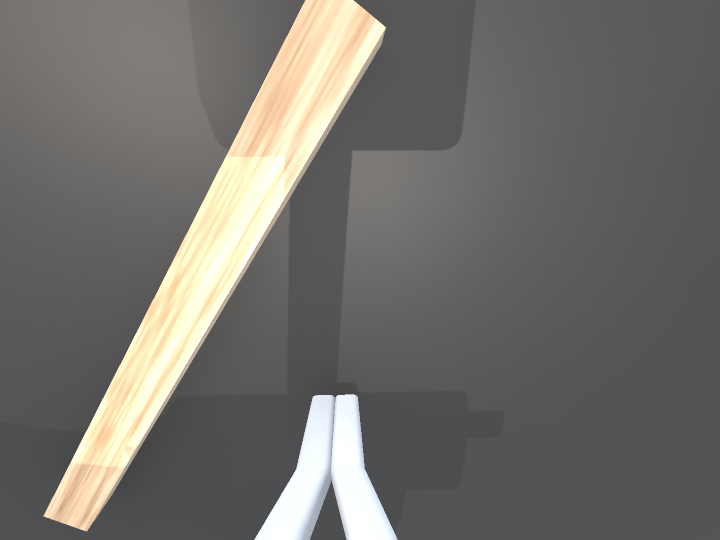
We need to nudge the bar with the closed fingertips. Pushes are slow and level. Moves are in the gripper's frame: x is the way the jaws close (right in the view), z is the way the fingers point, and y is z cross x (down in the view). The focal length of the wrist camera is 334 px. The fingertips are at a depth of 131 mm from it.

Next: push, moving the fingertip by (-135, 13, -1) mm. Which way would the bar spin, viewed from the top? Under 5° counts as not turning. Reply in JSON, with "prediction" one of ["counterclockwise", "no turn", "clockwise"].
{"prediction": "clockwise"}
